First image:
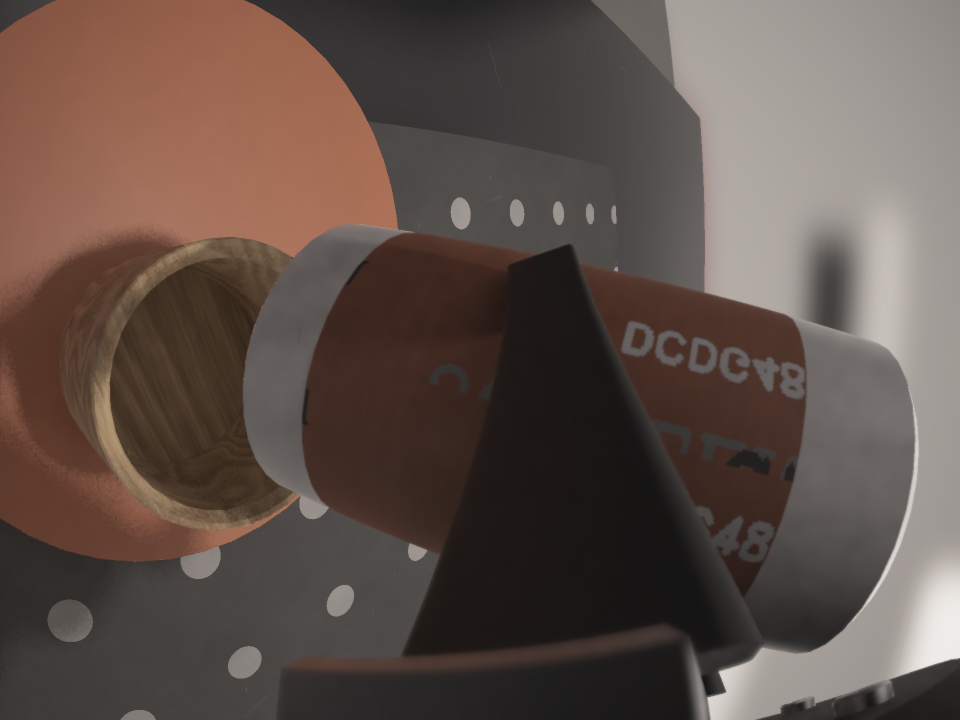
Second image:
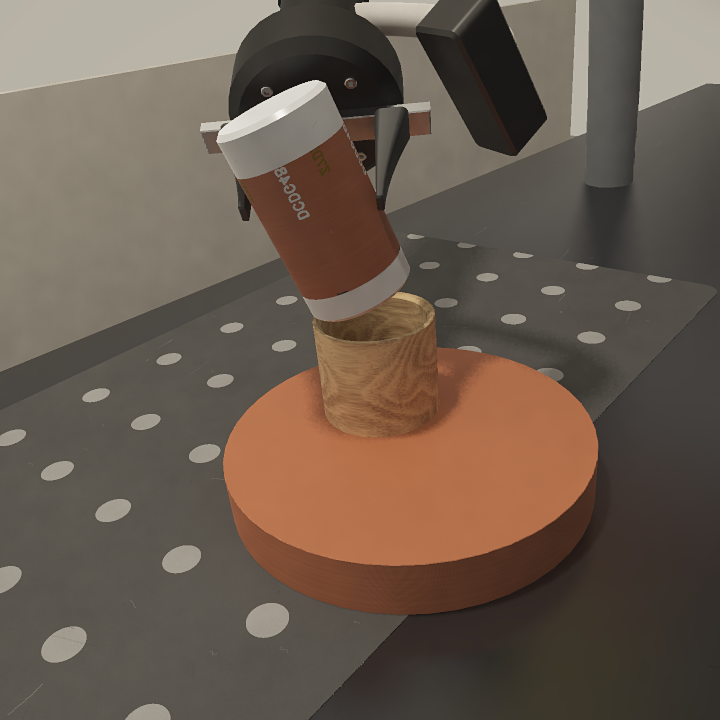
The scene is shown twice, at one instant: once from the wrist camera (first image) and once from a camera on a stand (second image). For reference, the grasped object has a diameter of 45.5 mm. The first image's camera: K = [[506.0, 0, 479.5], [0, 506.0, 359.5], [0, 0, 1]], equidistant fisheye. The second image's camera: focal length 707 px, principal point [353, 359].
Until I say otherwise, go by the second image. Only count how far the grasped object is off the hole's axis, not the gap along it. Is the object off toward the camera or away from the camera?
toward the camera
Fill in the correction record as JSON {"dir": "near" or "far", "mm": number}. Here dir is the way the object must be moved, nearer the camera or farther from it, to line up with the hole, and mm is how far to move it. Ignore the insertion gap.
{"dir": "far", "mm": 11.3}
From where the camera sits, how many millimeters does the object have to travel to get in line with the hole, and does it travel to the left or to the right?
4.0 mm, to the right
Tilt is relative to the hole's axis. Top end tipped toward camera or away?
toward
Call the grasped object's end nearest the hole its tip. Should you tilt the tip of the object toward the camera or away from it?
toward
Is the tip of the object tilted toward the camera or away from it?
away
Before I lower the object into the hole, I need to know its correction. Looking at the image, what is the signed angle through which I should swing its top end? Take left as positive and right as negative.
-19°
